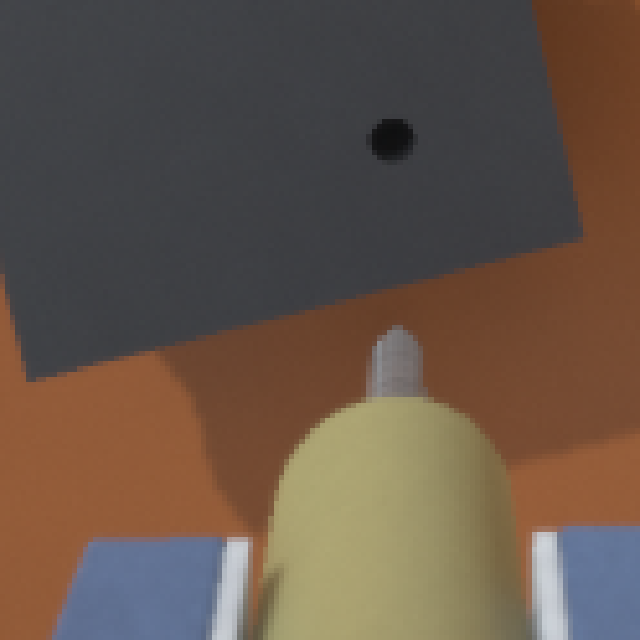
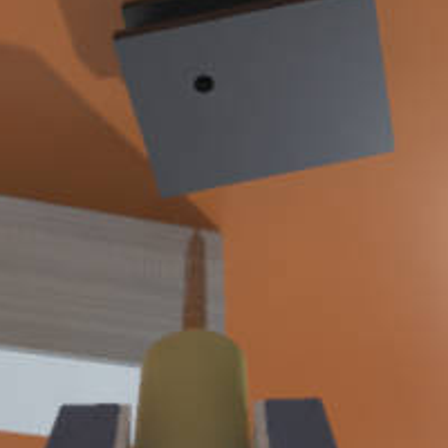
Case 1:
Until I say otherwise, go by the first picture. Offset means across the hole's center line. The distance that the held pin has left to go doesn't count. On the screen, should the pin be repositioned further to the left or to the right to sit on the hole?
It should be repositioned further to the left.
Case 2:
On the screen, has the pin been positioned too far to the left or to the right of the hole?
It has been positioned too far to the right.
